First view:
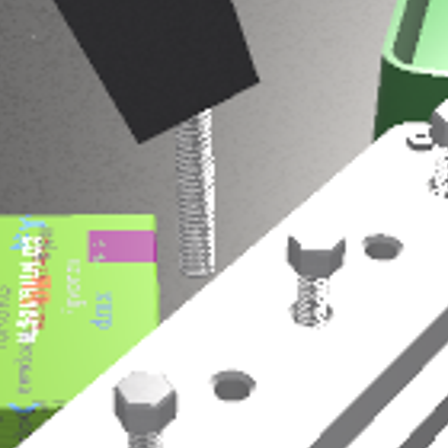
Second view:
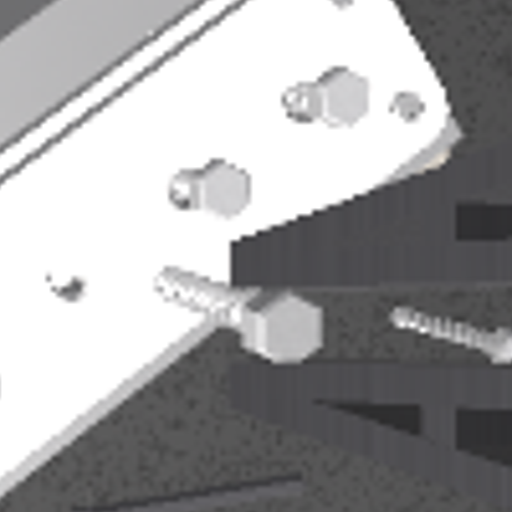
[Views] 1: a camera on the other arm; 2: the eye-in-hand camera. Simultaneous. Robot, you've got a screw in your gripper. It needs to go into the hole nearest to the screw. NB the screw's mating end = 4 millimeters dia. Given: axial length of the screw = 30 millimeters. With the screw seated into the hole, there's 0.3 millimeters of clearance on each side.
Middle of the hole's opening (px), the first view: (232, 385)
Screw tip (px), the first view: (196, 269)
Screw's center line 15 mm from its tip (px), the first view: (193, 149)
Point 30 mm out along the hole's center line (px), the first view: (241, 171)
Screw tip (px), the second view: (169, 282)
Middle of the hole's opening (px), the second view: (71, 276)
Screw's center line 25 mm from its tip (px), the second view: (269, 321)
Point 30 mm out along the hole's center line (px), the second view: (155, 307)
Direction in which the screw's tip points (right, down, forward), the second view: [-0.30, -0.17, 0.94]
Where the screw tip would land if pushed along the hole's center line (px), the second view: (115, 265)
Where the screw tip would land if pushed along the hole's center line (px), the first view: (194, 400)
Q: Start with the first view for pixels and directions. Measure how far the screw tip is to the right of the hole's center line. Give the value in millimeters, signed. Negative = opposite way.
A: -4.6
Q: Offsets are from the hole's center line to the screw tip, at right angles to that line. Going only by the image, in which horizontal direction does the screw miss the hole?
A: Leftward
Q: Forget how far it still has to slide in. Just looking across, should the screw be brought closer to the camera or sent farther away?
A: farther away
